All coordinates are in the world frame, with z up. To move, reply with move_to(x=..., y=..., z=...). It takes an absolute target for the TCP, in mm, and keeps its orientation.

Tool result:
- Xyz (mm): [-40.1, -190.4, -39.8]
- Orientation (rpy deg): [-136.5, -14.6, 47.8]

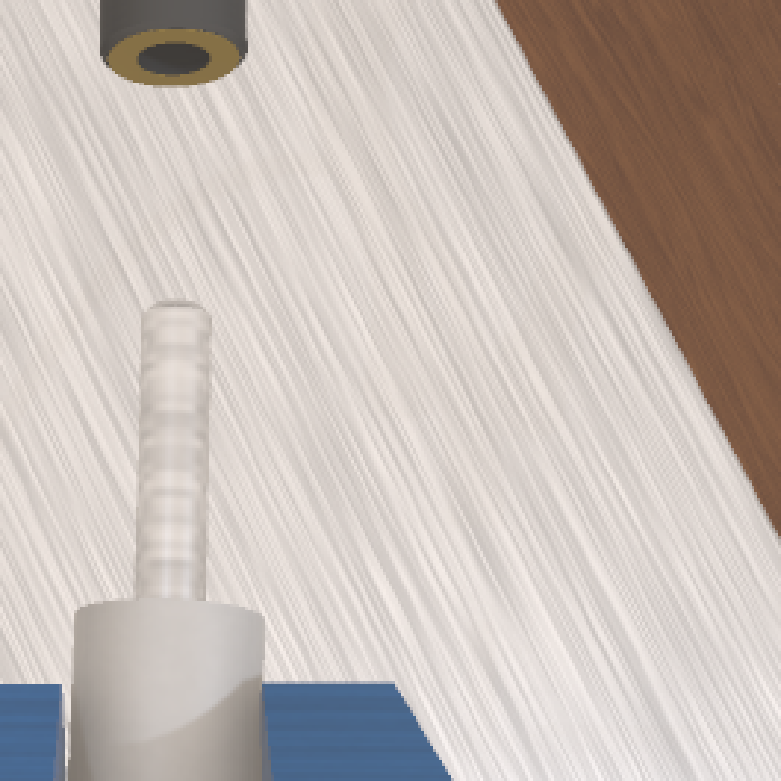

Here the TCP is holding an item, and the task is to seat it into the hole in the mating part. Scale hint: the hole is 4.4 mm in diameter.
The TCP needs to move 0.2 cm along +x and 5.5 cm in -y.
move_to(x=-38.1, y=-245.4, z=-39.8)

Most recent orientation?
[-136.5, -14.6, 47.8]
